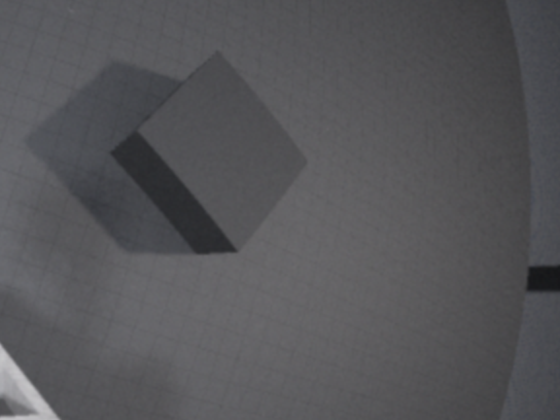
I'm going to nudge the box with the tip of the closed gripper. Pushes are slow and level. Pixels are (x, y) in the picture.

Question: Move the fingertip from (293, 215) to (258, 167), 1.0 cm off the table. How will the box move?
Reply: It slides, and turns counterclockwise by about 10° (seen from above).

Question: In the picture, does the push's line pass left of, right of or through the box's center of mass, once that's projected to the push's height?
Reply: Right of it

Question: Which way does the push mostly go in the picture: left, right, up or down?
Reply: up
